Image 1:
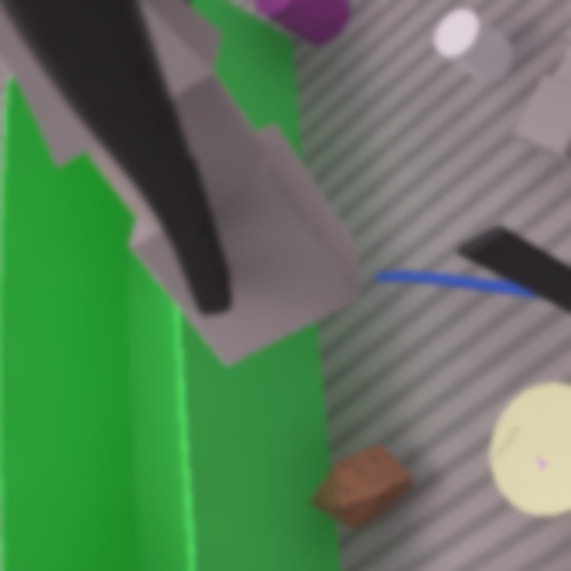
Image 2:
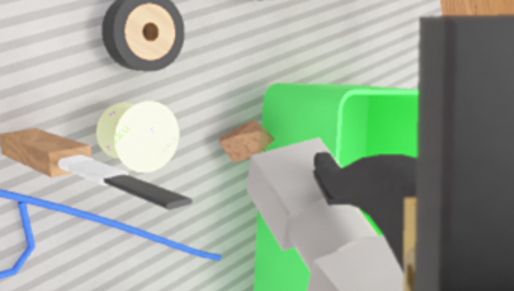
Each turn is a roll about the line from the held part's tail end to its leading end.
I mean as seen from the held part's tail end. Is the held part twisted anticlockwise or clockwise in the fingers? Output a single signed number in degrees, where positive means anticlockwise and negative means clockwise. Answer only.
10.1
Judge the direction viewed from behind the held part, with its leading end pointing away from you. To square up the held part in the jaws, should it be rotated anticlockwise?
no
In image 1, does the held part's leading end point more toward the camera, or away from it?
away
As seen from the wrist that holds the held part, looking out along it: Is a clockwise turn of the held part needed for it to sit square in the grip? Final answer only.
yes
